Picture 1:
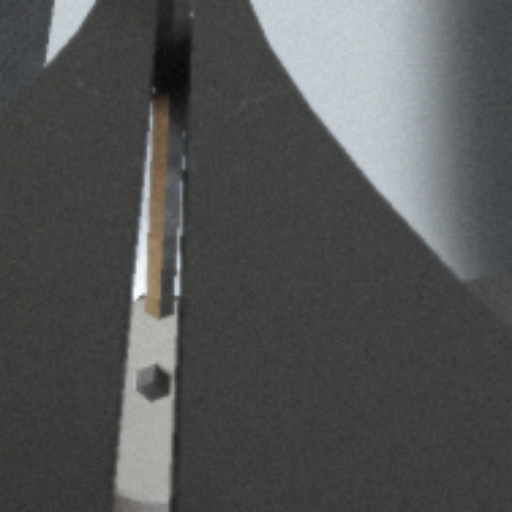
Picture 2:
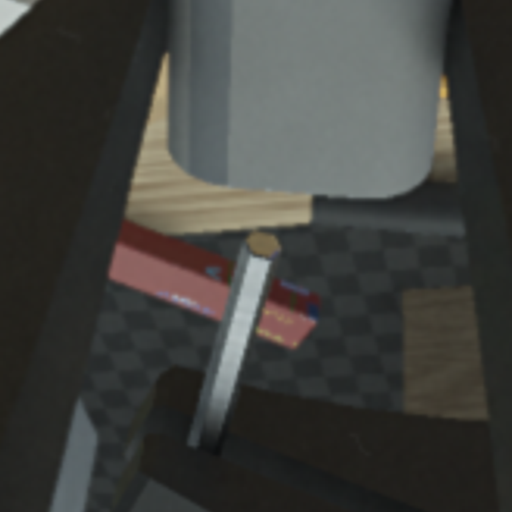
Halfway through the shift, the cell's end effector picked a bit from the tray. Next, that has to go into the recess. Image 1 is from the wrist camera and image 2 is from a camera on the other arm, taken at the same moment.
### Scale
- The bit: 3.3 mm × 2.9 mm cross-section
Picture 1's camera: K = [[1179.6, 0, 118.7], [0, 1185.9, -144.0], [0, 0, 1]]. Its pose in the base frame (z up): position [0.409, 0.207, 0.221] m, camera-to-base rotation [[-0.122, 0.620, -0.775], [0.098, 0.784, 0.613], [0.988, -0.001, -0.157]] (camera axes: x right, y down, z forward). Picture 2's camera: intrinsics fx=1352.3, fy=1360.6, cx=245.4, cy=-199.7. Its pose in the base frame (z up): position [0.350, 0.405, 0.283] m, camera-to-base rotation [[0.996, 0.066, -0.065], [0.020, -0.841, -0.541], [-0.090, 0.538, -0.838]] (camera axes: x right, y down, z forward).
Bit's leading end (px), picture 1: [159, 307]
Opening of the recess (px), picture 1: [152, 381]
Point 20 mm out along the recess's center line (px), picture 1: [160, 271]
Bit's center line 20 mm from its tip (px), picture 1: [167, 151]
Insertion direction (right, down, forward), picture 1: [-0.02, 0.78, 0.63]
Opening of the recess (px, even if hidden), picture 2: [287, 139]
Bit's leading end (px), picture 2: [262, 244]
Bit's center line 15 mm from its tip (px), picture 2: [228, 364]
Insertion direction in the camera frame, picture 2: [0.03, -0.90, -0.44]
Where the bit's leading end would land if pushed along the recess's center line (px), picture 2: [267, 138]
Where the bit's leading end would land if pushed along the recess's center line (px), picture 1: [155, 366]

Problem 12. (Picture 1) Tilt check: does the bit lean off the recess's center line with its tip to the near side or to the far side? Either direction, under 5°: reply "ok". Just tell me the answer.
Near side

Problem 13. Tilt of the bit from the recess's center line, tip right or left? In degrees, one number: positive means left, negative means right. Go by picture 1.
-1

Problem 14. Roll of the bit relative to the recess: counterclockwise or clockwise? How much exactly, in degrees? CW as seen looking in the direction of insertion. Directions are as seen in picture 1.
3° counterclockwise

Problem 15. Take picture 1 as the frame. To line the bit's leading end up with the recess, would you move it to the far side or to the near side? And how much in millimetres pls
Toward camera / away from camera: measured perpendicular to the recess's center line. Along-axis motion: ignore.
1.6 mm to the near side
